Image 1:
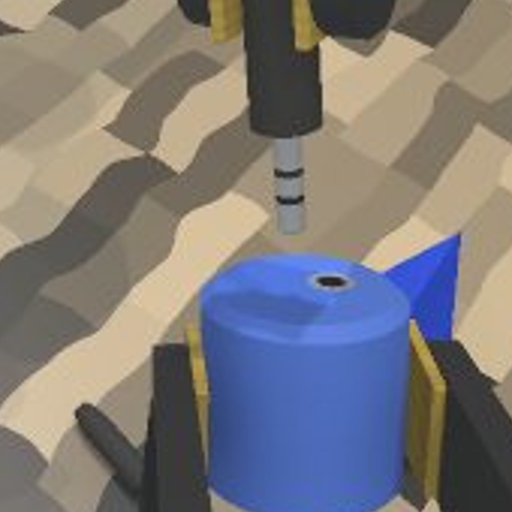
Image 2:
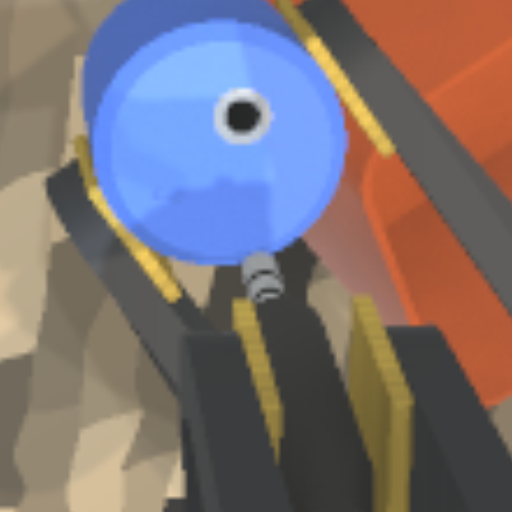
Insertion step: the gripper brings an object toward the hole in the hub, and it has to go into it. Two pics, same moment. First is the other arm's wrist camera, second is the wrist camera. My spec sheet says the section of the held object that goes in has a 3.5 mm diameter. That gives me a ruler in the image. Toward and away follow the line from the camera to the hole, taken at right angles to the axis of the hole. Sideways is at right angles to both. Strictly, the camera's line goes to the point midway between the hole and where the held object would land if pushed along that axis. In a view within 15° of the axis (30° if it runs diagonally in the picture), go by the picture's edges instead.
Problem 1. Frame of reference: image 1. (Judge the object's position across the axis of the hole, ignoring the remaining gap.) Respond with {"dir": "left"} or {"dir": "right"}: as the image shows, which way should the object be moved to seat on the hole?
{"dir": "right"}
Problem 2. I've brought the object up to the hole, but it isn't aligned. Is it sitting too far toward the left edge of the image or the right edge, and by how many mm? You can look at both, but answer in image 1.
The left edge, 5 mm
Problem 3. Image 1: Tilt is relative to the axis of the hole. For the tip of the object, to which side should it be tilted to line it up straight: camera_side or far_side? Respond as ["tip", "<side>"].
["tip", "camera_side"]
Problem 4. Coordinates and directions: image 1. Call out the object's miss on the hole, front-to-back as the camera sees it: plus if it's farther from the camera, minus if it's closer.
-11 mm
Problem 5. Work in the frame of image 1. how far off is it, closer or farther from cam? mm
closer, 11 mm
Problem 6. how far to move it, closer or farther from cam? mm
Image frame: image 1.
farther, 11 mm
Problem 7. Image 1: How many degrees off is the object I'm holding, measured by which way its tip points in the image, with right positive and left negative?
4°
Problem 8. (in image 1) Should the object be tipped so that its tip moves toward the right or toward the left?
Its tip should move toward the left.
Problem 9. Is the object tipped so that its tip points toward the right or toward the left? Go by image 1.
Its tip points toward the right.
